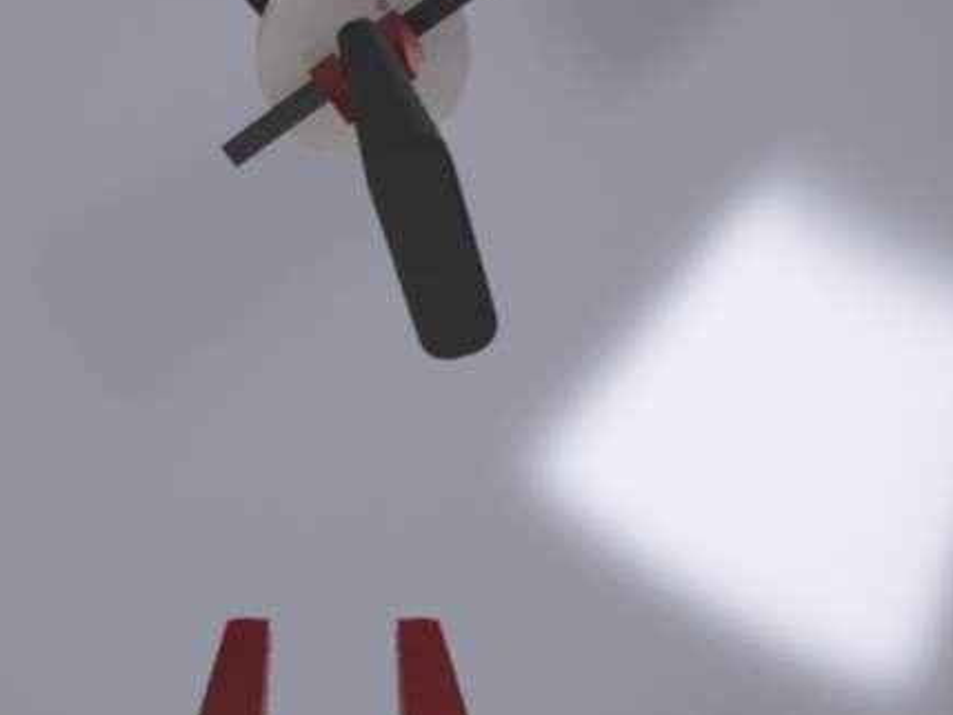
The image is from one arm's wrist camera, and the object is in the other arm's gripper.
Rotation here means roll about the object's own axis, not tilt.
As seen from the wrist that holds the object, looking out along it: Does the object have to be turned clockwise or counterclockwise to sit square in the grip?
clockwise
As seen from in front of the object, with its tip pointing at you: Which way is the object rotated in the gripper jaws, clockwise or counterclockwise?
clockwise
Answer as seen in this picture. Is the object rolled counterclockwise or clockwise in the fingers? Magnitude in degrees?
clockwise, 18°
